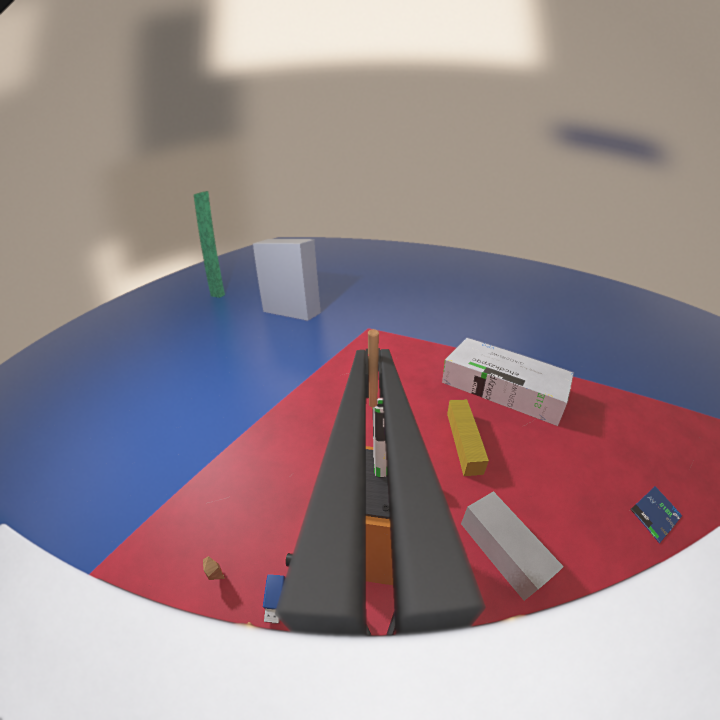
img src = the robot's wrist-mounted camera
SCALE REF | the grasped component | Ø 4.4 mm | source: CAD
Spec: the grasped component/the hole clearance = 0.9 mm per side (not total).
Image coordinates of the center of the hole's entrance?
(380, 403)
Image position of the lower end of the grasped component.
(373, 404)
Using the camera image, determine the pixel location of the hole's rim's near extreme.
(381, 407)
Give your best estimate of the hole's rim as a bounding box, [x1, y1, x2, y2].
[374, 399, 386, 407]
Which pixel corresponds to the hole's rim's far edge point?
(380, 399)
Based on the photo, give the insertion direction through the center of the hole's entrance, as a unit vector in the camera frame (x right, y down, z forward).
[0.02, 0.85, 0.53]
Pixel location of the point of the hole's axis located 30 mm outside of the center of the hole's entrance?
(380, 353)
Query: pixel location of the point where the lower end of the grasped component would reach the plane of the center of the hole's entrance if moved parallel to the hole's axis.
(373, 406)
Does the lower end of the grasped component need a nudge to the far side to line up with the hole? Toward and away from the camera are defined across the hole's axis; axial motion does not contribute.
Yes
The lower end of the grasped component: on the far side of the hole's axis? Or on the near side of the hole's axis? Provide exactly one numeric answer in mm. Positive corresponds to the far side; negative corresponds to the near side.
-2.5
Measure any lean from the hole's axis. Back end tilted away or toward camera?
toward
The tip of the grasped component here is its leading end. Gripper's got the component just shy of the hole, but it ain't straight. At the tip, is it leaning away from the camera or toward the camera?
Away
